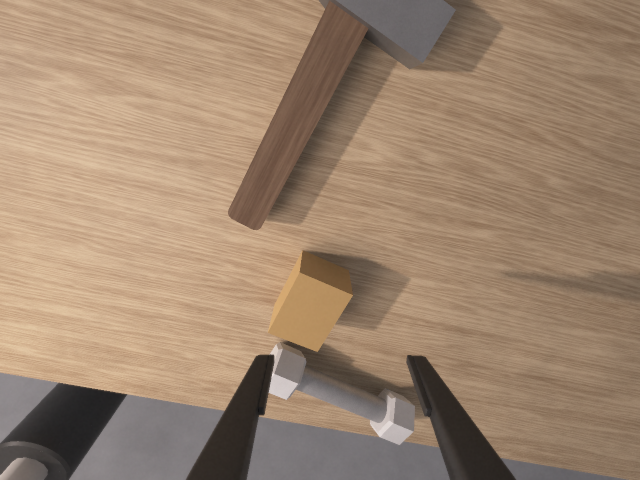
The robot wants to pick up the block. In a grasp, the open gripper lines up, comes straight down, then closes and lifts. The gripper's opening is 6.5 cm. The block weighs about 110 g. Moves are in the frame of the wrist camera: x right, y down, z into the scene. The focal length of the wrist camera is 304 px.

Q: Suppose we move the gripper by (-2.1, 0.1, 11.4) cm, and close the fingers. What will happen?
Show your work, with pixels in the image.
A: Open fingertips: (269, 307) and (344, 308)
Their height above the table: 2.7 cm
Way in: clear.
The fingers overlap it by 1.4 cm from their tips.
Width at the pads: 5.3 cm
Once gripped, the pads press on it about 25° from head-on.
Weight: about 110 g
Center of mass: (309, 300), 0.3 cm horizontally from the middle of where it's gripped
The pads can hold that.
Answer: It's held firmly, and lifts cleanly.

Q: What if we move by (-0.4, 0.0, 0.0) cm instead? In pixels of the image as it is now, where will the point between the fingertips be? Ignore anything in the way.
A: (332, 357)

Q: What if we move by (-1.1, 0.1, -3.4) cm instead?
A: (317, 394)

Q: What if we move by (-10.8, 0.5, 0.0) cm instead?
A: (121, 368)

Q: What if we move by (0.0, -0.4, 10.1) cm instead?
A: (332, 305)
